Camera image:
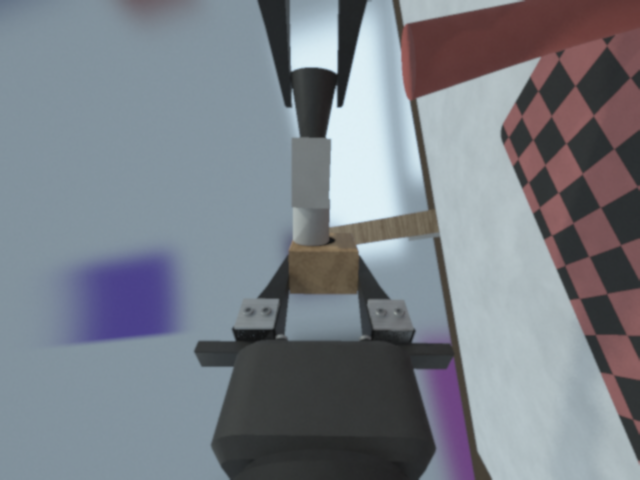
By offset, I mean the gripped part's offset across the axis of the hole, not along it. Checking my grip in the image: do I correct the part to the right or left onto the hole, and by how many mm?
Right, 4 mm

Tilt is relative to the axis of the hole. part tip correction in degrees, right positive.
2

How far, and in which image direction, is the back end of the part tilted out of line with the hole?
2° to the right

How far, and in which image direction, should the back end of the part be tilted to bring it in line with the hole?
2° to the left
